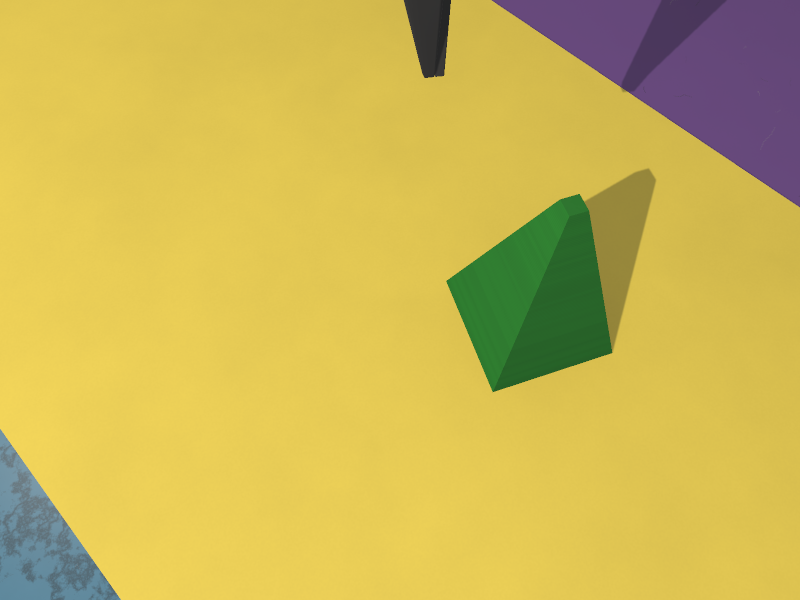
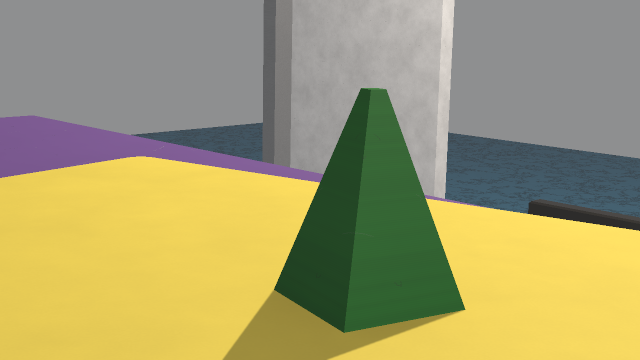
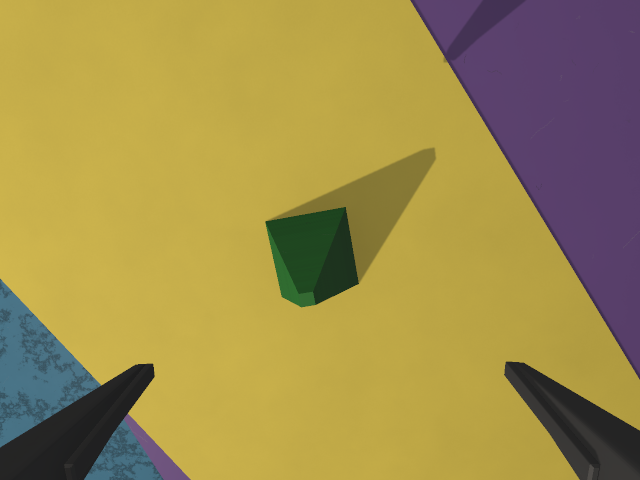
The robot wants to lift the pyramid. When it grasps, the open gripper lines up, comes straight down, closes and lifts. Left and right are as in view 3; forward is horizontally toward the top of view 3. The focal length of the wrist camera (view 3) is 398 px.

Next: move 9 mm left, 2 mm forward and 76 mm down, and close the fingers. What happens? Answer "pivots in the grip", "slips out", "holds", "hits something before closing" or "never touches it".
holds

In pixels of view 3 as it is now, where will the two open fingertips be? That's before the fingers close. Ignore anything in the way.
(202, 275) and (413, 273)

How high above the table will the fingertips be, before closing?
49 mm
